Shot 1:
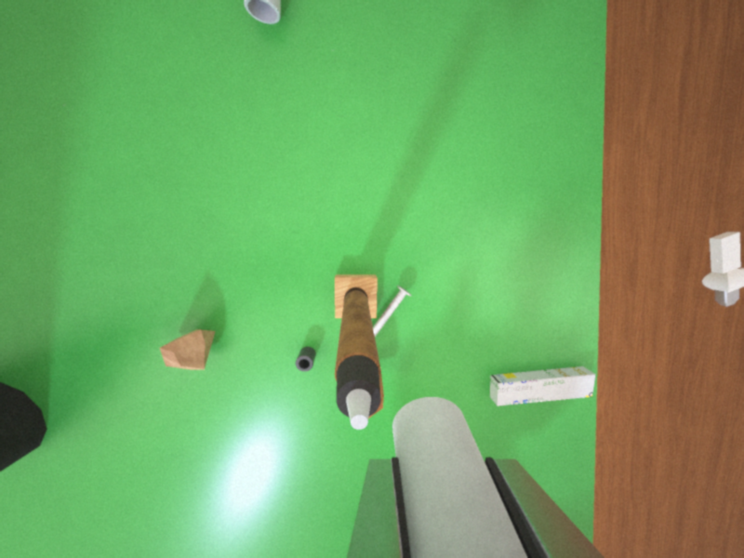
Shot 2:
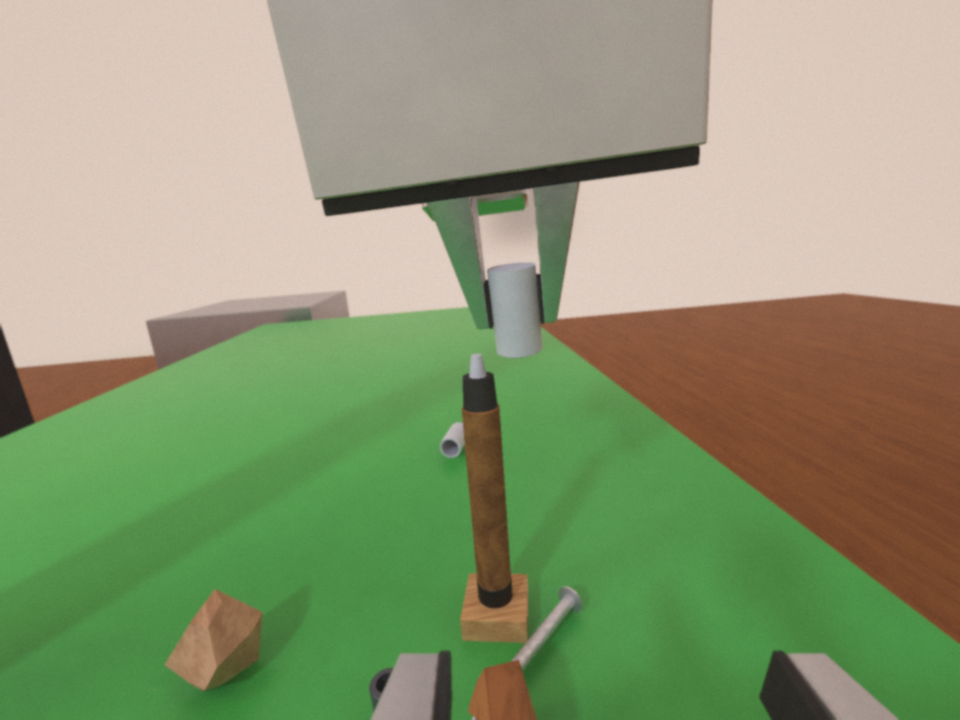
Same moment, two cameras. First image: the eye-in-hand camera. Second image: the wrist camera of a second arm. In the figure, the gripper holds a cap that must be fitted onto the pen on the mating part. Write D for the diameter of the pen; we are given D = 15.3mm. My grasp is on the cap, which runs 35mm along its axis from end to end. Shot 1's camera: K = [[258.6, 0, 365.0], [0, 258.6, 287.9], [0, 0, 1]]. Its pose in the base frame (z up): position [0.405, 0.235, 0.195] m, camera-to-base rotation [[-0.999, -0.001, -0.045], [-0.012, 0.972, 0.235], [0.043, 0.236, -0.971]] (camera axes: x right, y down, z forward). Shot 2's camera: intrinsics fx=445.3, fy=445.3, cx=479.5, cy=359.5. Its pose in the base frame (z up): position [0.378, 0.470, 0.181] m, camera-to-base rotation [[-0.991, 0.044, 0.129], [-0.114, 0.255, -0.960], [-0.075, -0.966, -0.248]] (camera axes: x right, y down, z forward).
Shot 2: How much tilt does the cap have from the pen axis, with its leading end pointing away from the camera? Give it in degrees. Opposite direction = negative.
6

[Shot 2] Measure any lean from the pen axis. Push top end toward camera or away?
away

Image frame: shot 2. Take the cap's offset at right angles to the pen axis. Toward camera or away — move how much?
1.8 mm away from the camera.

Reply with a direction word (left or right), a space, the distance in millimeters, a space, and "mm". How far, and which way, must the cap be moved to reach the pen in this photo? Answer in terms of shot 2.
left 18.5 mm
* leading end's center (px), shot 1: x=428, y=424
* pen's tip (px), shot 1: x=359, y=422
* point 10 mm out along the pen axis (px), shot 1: x=360, y=453
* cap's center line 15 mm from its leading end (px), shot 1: x=444, y=482
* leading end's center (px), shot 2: x=519, y=350
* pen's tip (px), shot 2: x=476, y=355
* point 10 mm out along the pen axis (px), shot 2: x=474, y=332
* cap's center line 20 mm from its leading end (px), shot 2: x=514, y=303
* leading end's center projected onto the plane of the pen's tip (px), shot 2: x=519, y=353
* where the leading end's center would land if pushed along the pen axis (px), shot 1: x=426, y=421

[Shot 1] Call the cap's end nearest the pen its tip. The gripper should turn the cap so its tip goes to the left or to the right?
So the tip goes to the left.

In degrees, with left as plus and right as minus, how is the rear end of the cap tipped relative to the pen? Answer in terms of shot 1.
+4°

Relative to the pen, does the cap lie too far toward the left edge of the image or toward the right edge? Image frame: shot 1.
It lies too far toward the right edge.

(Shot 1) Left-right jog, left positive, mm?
18.2 mm
